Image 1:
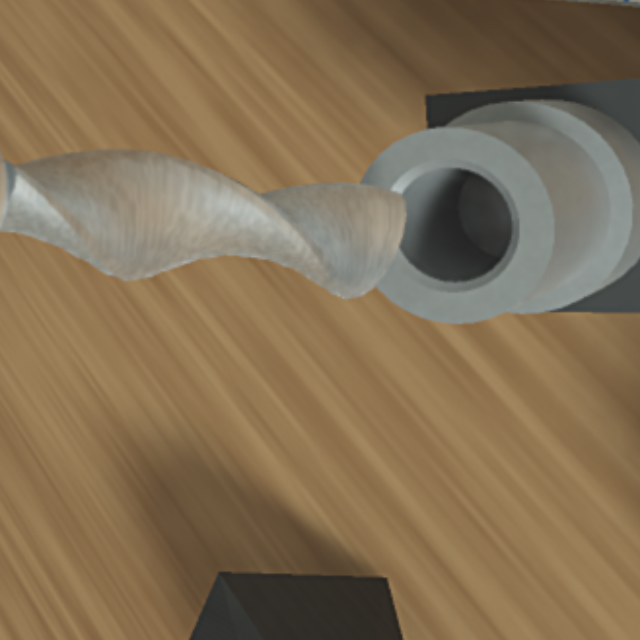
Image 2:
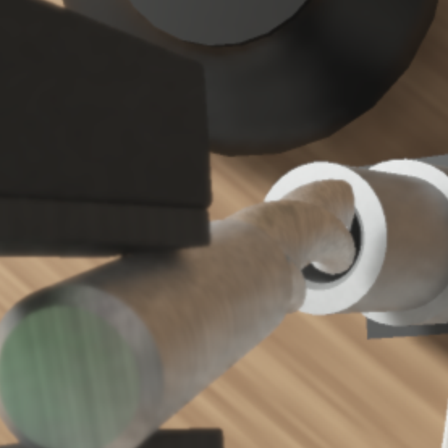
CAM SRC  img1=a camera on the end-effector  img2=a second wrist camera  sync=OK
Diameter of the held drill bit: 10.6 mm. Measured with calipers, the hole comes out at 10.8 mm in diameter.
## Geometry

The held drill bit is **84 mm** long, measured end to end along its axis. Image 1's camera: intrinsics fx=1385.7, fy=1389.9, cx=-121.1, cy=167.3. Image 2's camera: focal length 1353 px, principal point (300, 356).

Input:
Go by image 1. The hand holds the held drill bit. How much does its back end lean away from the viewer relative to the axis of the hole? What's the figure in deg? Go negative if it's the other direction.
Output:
15
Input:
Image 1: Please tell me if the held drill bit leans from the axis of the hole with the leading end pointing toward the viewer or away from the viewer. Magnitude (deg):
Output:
15° toward
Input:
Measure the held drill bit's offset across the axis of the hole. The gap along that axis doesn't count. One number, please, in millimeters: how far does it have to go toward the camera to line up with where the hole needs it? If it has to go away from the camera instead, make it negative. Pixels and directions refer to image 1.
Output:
+5 mm
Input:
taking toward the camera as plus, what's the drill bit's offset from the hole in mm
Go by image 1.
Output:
-5 mm
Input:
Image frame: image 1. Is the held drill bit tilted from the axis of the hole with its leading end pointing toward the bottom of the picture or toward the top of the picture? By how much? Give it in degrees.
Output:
14° down
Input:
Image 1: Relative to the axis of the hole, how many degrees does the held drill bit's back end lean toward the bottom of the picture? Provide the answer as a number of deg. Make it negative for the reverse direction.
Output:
-14
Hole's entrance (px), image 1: (448, 225)
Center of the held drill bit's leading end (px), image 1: (375, 244)
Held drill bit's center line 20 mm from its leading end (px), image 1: (221, 225)
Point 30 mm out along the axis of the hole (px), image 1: (324, 259)
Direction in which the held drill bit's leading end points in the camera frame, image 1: [0.84, 0.11, 0.53]
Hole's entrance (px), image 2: (318, 238)
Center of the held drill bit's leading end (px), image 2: (330, 223)
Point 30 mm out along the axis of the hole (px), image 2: (173, 231)
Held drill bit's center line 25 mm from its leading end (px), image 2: (285, 250)
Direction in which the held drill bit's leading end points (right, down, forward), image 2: [0.20, -0.20, 0.96]
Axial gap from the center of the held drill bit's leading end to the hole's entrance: 6 mm
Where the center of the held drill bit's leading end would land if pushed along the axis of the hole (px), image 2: (353, 225)
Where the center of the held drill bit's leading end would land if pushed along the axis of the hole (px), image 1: (397, 238)
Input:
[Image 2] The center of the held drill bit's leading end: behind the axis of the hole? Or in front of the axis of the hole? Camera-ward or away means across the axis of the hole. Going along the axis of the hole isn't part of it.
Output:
In front
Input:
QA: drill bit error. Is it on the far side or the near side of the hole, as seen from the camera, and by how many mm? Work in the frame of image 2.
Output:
Near side, 5 mm
